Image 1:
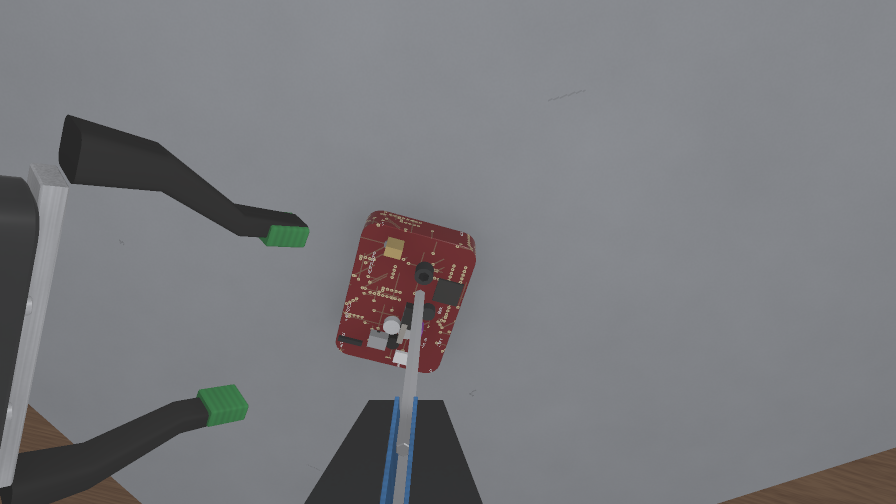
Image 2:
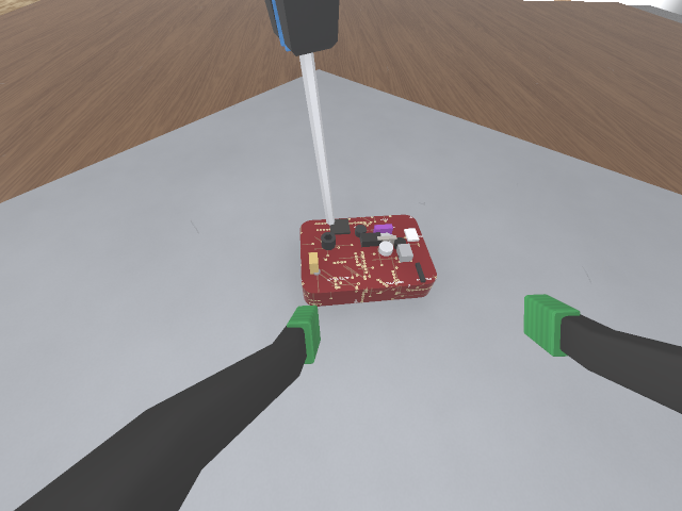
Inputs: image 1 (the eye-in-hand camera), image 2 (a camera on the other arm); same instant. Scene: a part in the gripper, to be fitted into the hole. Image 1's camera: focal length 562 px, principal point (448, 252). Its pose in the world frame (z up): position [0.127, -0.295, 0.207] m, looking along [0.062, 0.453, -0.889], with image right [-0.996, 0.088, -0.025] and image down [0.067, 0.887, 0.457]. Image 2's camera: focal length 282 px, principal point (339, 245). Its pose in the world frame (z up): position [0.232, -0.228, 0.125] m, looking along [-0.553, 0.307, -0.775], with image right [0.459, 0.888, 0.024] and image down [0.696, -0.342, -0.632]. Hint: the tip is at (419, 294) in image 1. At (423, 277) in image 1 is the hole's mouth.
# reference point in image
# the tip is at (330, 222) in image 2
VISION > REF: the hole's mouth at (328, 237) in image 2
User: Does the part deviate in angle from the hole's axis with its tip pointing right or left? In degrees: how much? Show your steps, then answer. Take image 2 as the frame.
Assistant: Tip at (330, 222)
50 mm back along its center line: (315, 117)
If it were straight, that would be at (331, 115)
The difference has a component of 15.5 px left
At about 3.08 px/mm, that's 15.5 / 3.08 = 5.0 mm
Its rear end leans asin(5.0 / 50) = 6° that way, so its tip points right
So: right, 6 deg
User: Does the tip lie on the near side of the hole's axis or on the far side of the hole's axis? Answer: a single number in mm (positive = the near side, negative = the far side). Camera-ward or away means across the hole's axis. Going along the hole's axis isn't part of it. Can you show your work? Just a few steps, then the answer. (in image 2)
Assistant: Image 2: tip at (330, 222), hole at (328, 237)
Image 1: tip at (419, 294), hole at (423, 277)
Let g be the gap along the axis, d the offset away from image 2's camera, and s the offset to the right in image 2
s ≈ 1.2 mm
In image 2 it looks 6.9 mm out along the axis: 0.65 g + 0.76 d - 0.01 s = 6.9
In image 1 it looks -0.6 mm across the axis (right is positive): 0.97 d - 0.23 s = -0.6
Solving: g = 11.0 mm, d = -0.3 mm
So: 0.3
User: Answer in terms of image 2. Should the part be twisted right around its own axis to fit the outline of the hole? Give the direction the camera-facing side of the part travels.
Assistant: no
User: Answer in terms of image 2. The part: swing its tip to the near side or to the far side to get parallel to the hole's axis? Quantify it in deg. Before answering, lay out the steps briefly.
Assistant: If it were straight, the part would be seen about 44° from end-on
It's seen about 43° from end-on
Its rear end leans 44 - 43 = 1° to the near side, so its tip points to the far side
So: near side, 1 deg
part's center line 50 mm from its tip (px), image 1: (411, 370)
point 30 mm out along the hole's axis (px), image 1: (418, 321)
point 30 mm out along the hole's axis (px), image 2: (327, 189)
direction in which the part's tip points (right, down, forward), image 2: [0.08, 0.62, 0.78]
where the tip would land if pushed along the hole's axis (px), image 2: (330, 237)
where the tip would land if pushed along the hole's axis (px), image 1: (421, 279)
